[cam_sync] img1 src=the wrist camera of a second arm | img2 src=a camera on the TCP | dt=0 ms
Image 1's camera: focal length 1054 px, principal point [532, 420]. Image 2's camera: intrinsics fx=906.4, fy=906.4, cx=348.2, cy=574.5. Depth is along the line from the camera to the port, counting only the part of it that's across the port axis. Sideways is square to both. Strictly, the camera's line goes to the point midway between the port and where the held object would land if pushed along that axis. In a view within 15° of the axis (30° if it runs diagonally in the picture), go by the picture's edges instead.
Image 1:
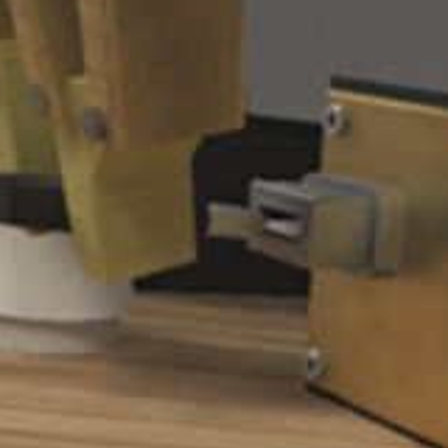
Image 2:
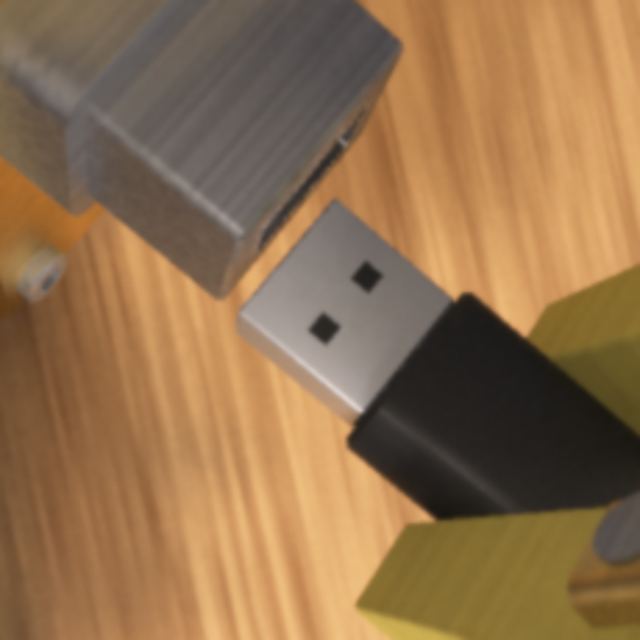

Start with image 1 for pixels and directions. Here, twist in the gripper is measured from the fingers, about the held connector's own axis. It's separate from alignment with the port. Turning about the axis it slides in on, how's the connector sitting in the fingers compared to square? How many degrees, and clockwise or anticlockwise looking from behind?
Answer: 9 degrees anticlockwise
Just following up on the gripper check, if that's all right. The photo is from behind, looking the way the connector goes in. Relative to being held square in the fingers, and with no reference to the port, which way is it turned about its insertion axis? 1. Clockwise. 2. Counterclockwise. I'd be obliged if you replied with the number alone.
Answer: 2
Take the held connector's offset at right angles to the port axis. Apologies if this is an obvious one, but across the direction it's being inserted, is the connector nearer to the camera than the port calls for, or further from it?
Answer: further
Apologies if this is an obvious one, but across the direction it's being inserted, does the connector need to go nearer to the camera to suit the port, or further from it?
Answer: nearer
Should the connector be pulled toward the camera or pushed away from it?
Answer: pulled
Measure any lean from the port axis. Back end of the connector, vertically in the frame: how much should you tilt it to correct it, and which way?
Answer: 4°, down
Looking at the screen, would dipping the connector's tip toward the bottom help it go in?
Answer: No
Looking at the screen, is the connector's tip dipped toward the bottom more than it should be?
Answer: Yes
